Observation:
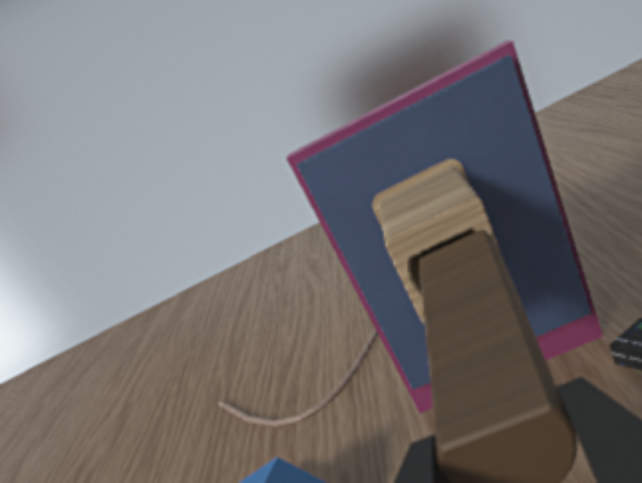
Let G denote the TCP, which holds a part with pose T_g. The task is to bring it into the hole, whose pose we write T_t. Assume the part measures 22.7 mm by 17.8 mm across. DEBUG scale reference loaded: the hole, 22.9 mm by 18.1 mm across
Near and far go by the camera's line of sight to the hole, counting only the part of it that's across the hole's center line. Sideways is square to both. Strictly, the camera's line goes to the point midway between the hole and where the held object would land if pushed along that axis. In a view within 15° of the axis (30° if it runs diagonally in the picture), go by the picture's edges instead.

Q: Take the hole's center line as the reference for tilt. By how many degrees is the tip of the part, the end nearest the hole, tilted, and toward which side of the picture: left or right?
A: 4° to the right
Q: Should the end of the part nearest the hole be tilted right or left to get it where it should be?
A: left
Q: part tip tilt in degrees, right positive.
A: 4
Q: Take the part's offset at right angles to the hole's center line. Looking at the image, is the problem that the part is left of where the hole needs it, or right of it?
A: It's right of it.
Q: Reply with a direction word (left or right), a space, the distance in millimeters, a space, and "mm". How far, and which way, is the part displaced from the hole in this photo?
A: right 2.5 mm
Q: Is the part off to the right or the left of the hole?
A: It's off to the right.
